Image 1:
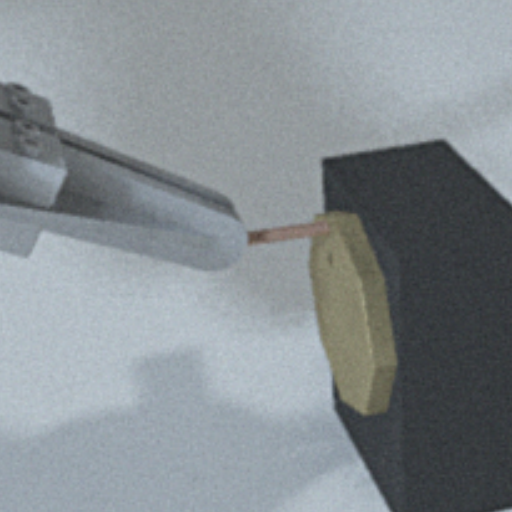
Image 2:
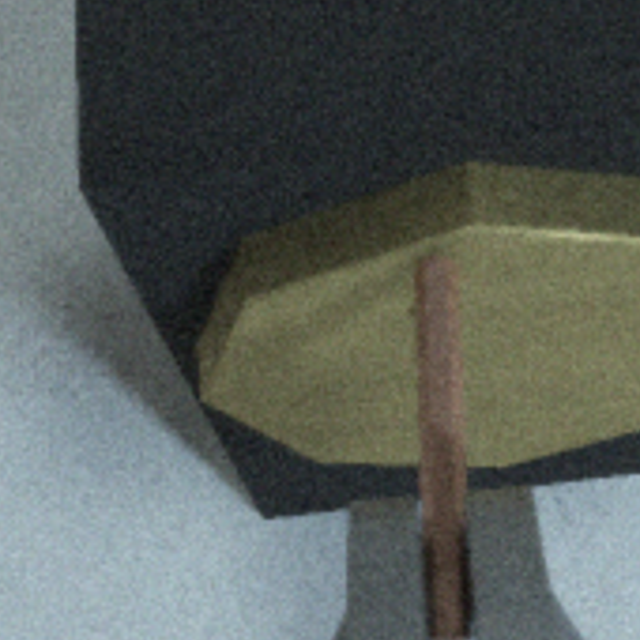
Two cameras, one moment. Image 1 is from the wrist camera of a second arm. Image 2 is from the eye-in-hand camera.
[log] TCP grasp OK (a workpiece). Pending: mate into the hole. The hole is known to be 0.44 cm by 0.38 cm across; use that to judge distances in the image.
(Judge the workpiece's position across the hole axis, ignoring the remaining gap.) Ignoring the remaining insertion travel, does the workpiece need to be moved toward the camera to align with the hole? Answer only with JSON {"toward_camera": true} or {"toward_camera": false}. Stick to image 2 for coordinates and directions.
{"toward_camera": false}

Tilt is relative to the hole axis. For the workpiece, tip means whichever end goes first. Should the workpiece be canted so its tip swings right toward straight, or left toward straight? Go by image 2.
Left

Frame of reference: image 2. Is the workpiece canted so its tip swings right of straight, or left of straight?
Right

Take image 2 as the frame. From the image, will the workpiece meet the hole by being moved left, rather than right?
Yes

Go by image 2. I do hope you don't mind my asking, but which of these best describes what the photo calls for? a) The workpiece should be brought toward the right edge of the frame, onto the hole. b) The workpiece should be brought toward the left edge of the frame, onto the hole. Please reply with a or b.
b

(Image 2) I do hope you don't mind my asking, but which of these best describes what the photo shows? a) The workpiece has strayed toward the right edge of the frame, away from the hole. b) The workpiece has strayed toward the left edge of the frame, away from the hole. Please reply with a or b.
a
